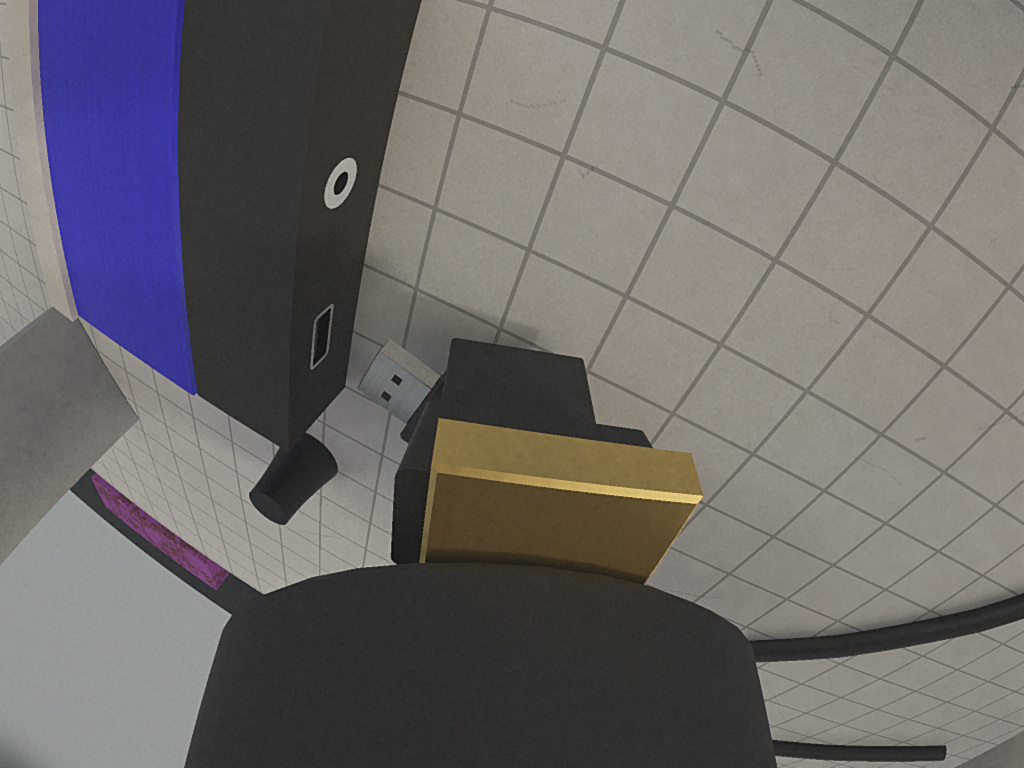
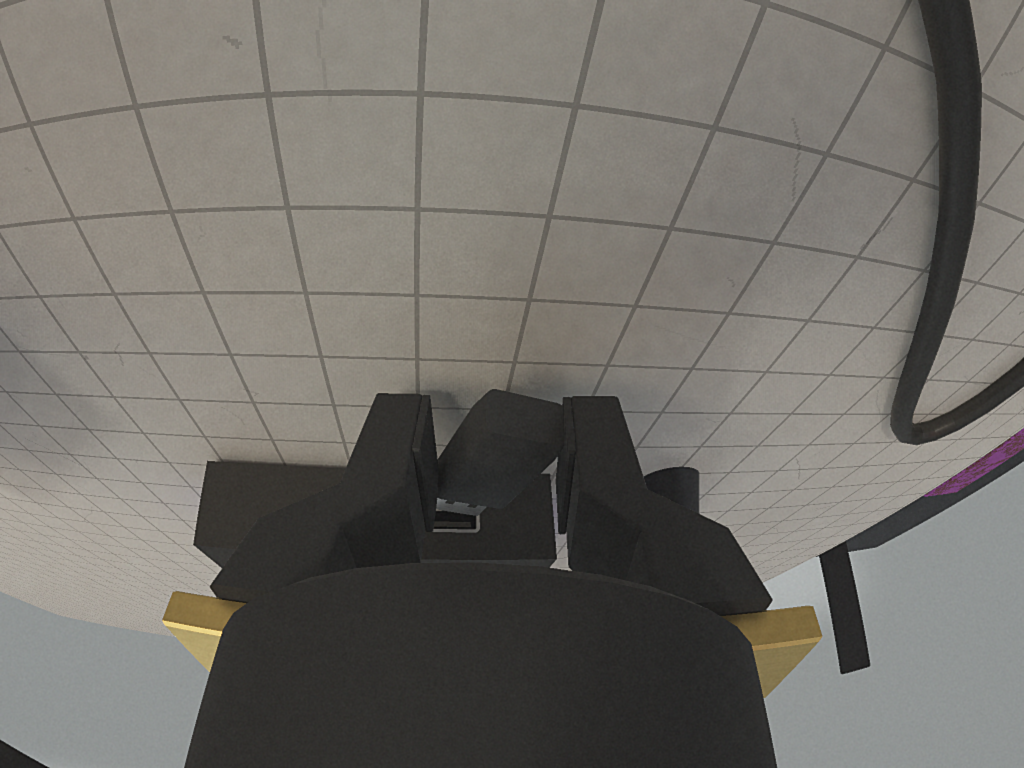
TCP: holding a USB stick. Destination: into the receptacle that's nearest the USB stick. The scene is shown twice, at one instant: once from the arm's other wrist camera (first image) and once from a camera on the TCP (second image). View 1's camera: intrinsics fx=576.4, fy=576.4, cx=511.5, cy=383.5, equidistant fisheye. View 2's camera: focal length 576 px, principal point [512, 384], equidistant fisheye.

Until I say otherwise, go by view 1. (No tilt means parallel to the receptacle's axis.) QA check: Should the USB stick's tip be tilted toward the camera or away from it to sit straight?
The tip should be tilted 11° away from the camera.

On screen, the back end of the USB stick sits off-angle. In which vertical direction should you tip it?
Up

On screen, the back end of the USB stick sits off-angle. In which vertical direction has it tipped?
Down
